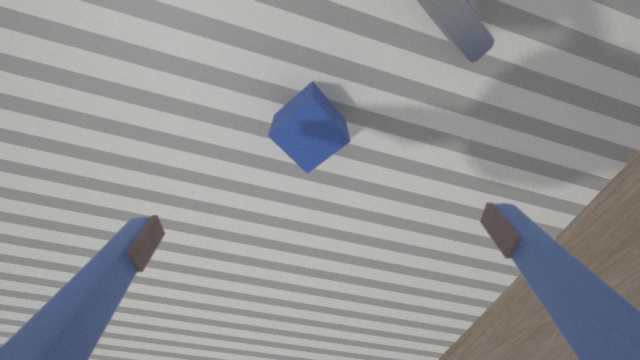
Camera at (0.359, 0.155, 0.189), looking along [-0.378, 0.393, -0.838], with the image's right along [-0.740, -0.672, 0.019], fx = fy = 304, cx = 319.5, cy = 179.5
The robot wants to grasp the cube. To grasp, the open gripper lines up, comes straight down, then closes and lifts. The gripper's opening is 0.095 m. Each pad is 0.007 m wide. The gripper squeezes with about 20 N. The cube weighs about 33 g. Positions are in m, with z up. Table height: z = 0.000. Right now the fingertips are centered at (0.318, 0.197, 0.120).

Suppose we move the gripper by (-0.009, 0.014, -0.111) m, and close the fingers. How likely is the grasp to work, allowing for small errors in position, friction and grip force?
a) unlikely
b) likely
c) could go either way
b

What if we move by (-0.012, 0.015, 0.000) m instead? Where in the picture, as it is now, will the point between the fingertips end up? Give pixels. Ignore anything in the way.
(319, 262)

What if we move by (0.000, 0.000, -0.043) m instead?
(319, 151)

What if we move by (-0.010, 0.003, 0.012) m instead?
(343, 270)

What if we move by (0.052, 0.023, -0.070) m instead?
(198, 89)
